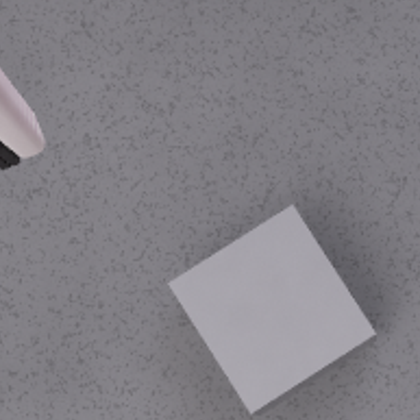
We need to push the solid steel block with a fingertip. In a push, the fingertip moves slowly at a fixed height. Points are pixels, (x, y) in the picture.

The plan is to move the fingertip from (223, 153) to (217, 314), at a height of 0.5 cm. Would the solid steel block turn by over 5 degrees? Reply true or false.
true
